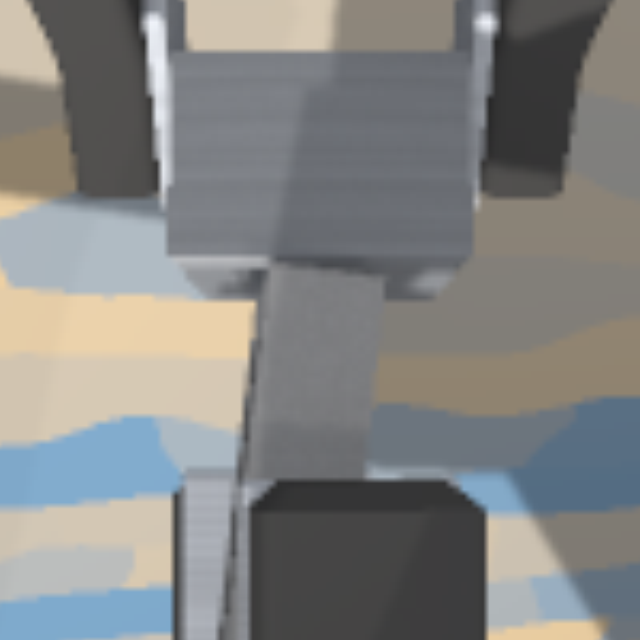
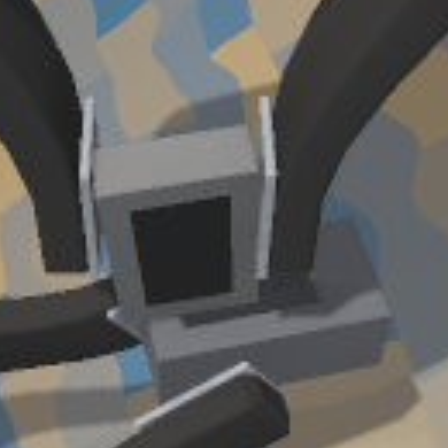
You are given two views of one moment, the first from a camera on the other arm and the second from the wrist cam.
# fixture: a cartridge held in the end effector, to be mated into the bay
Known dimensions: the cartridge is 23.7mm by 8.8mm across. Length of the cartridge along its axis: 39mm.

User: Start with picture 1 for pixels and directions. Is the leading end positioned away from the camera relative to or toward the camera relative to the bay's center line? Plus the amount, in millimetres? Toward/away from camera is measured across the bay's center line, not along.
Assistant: Toward, 10.6 mm
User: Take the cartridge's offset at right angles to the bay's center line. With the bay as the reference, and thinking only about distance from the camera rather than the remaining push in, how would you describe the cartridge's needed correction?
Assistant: Further from the camera
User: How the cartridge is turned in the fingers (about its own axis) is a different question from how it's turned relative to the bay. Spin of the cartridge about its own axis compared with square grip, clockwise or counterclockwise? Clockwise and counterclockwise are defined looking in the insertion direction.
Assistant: Counterclockwise
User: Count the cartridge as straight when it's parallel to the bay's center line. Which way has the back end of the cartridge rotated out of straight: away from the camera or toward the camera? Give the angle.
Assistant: Toward the camera, 5°
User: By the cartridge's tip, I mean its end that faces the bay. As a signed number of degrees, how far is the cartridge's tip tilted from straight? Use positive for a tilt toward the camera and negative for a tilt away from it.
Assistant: -5°
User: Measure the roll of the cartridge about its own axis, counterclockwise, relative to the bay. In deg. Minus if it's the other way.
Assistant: -4
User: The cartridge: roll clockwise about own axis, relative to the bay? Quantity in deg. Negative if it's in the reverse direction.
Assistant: 4
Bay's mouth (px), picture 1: [304, 282]
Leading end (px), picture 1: [316, 290]
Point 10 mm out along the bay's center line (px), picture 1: [304, 397]
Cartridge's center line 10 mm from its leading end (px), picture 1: [302, 412]
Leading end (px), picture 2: [187, 292]
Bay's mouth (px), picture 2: [246, 290]
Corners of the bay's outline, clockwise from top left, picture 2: [173, 282], [304, 258], [320, 299], [185, 325]
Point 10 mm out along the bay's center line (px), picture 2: [249, 255]
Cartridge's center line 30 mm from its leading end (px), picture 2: [176, 193]
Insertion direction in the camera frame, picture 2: [-0.02, 0.51, 0.86]
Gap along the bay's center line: 1.5 mm
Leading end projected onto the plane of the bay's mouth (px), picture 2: [187, 297]
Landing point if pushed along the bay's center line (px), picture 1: [316, 272]
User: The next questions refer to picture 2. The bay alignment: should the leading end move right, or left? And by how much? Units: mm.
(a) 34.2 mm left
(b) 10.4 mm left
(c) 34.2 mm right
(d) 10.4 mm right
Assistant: d
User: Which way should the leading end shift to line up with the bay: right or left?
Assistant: Right
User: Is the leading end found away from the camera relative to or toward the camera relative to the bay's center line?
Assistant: Toward
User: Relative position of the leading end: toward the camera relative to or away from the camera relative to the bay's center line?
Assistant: Toward
